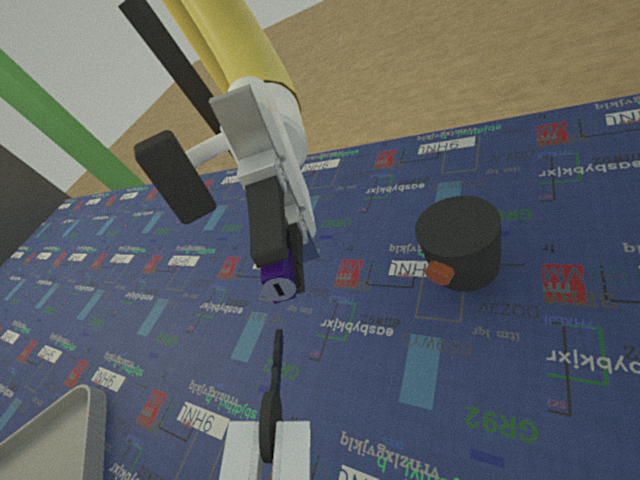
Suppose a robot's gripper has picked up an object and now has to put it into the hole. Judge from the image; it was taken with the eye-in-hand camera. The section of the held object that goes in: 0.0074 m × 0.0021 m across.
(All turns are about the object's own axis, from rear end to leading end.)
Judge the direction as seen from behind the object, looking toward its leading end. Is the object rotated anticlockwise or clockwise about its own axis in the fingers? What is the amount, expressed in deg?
7° anticlockwise
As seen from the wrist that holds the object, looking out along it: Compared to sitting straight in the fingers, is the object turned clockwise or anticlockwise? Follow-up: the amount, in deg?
7° anticlockwise
